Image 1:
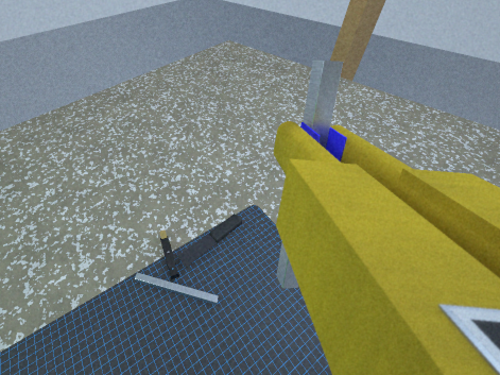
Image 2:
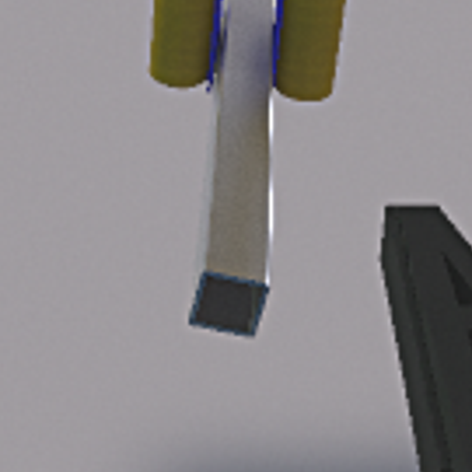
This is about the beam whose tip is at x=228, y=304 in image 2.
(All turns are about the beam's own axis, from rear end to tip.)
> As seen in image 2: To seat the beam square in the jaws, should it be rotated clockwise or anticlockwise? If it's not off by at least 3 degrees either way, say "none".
Anticlockwise
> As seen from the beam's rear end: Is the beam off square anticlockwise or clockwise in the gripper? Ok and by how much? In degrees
7.8 degrees anticlockwise
